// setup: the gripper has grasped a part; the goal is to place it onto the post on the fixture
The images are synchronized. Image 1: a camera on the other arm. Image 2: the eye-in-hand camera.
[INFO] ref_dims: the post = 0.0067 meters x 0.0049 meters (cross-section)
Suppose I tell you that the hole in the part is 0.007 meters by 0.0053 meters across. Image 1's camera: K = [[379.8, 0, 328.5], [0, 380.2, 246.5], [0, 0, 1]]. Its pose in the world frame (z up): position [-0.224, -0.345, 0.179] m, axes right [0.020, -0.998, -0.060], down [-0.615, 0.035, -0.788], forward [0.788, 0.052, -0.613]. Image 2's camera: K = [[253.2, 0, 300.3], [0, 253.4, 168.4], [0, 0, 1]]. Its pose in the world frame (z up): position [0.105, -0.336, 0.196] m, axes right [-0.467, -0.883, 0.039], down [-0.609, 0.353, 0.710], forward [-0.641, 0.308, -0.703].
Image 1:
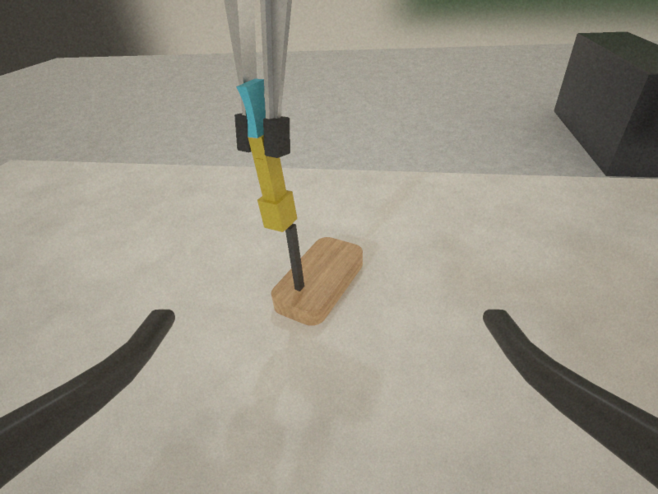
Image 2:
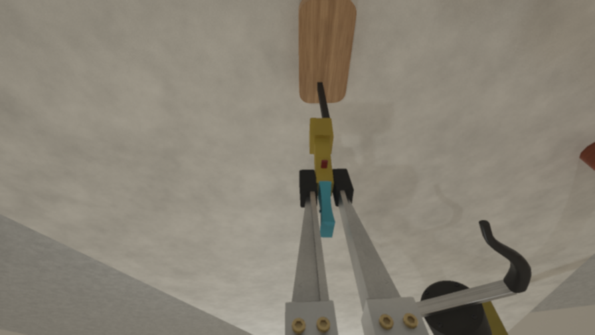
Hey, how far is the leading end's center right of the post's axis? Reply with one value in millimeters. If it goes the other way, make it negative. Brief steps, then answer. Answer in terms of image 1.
Leading end at (280, 223), post at (290, 226)
Gap along the axis ≈ 3.0 mm
Pushed straight on, it lands at (281, 226)
Its miss has a component of 9.0 px left
Scale that way ≈ 1.46 px/mm
Offset = 9.0 / 1.46 = 6.2 mm
So: -6.2

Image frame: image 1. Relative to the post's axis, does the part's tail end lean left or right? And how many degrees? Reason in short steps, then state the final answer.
Leading end at (280, 223)
50 mm back along its center line: (265, 154)
If it were straight, that would be at (269, 154)
The difference has a component of 3.5 px left
At about 1.67 px/mm, that's 3.5 / 1.67 = 2.1 mm
Its tail end leans asin(2.1 / 50) = 2° that way, so its leading end points right
So: 2° left

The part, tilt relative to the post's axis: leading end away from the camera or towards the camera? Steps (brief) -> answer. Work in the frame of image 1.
If it were straight, the part would be seen about 57° from end-on
It's seen about 58° from end-on
Its tail end leans 58 - 57 = 1° away from the camera, so its leading end points towards the camera
So: towards
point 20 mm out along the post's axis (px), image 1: (286, 200)
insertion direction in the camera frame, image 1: [0.06, 0.79, 0.61]
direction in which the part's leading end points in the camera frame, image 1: [0.11, 0.80, 0.59]
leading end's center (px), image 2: (320, 127)
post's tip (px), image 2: (326, 121)
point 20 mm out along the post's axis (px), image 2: (329, 137)
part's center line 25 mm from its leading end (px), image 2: (321, 148)
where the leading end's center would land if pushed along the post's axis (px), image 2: (319, 125)

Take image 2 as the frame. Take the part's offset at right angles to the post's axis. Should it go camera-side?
Yes.

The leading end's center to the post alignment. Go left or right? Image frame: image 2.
right
